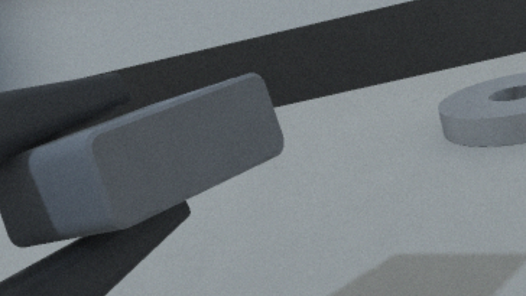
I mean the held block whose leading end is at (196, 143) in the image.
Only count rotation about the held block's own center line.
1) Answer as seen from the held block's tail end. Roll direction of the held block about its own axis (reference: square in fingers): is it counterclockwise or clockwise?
counterclockwise
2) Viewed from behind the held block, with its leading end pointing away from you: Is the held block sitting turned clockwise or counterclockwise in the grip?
counterclockwise
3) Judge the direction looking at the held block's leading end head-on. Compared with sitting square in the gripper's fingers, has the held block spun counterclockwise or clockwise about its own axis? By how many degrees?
clockwise, 3.3°
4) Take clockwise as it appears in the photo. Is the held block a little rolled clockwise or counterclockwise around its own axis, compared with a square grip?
clockwise
